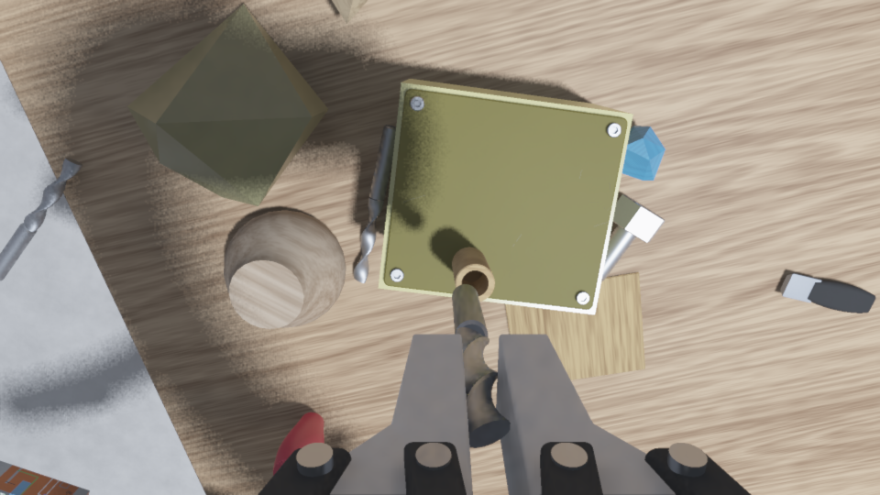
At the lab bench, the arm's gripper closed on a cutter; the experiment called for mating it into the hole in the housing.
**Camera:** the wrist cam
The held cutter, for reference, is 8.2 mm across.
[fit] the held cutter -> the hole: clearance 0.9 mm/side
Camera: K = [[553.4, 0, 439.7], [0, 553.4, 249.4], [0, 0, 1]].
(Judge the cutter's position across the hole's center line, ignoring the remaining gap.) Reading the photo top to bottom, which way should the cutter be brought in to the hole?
Toward the bottom
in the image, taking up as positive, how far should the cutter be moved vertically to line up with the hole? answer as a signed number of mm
-2.6 mm
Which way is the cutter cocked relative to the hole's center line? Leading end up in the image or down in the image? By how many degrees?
1° down
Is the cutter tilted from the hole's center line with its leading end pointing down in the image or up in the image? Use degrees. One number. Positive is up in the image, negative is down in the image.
-1
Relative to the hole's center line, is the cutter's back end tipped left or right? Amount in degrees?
1° left
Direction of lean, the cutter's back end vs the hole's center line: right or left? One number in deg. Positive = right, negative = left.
-1
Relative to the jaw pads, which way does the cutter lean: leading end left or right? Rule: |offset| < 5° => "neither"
neither
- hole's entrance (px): (475, 283)
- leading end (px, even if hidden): (464, 296)
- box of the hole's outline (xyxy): [461, 270, 488, 296]
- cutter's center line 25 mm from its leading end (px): (468, 320)
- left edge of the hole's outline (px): (461, 283)
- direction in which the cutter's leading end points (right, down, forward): [0.00, -0.18, 0.98]
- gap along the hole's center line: 25.3 mm
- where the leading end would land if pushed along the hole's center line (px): (460, 276)
